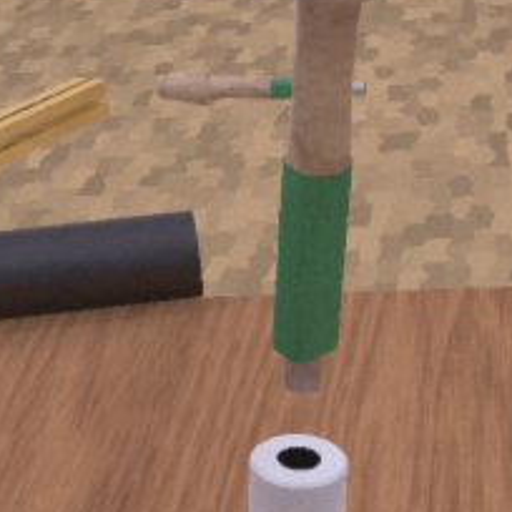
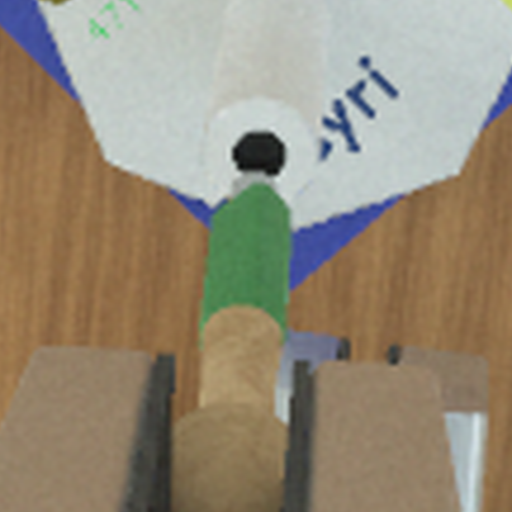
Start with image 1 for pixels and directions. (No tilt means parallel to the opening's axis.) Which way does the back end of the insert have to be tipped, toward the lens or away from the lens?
Away from the lens
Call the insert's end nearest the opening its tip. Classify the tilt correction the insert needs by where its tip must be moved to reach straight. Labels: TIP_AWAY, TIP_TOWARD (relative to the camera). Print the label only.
TIP_TOWARD
